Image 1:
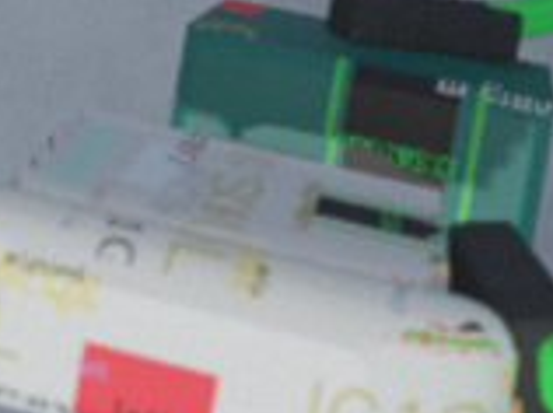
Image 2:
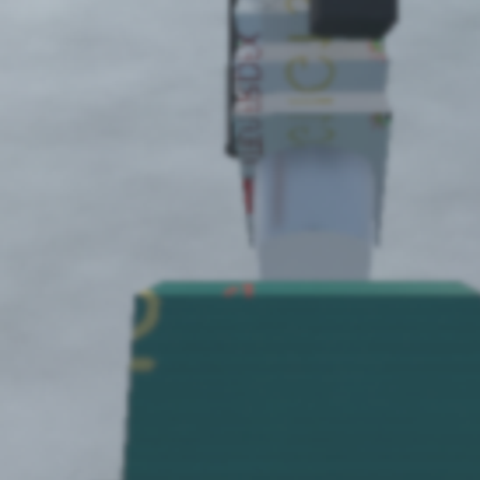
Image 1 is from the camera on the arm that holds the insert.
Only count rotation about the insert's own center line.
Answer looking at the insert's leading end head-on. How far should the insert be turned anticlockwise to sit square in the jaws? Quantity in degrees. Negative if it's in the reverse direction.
-12
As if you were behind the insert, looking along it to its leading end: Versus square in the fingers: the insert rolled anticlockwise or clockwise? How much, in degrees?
12° clockwise
